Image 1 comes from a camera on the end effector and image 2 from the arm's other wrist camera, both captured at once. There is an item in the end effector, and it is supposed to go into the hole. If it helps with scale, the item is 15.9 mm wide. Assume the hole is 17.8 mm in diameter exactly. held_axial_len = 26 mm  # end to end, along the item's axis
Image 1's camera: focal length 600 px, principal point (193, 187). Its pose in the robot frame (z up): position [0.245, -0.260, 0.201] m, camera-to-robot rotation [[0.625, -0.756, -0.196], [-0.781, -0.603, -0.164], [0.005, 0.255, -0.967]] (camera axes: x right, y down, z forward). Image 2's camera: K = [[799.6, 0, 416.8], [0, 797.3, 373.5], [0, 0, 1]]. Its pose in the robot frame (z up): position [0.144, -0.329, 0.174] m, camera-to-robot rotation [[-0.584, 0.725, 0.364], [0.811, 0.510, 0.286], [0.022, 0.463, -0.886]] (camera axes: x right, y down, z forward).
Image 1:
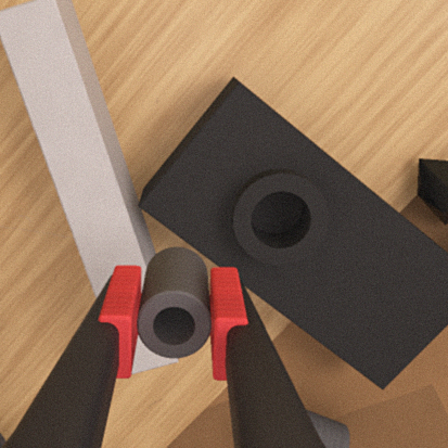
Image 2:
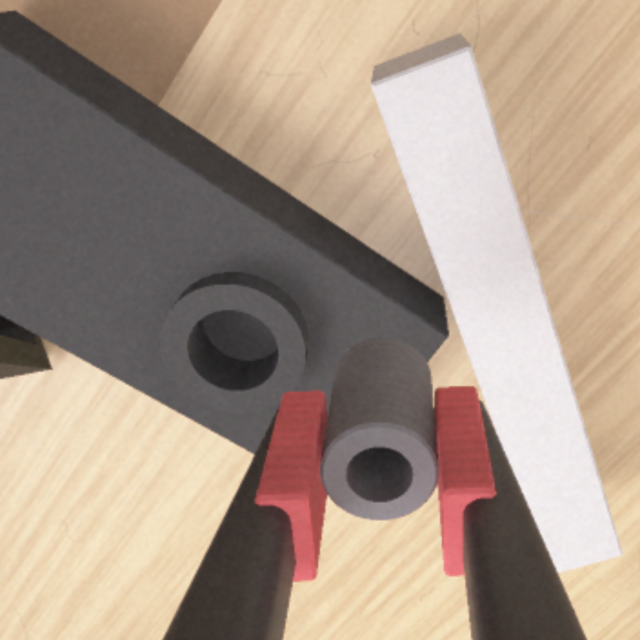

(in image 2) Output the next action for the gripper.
Move the item 26.9 mm left and 15.3 mm to the far side. Then slide it straight in.
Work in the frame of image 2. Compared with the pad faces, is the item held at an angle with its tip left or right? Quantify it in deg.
0°
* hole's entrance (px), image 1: (281, 220)
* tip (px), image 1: (176, 276)
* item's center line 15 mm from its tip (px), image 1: (175, 302)
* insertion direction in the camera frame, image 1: [-0.01, -0.26, 0.97]
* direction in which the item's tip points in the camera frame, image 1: [-0.01, -0.26, 0.97]
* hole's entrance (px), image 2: (233, 351)
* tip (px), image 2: (382, 381)
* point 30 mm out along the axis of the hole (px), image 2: (199, 431)
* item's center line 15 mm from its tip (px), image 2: (381, 430)
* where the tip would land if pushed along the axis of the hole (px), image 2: (385, 315)
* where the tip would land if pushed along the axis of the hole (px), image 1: (178, 239)
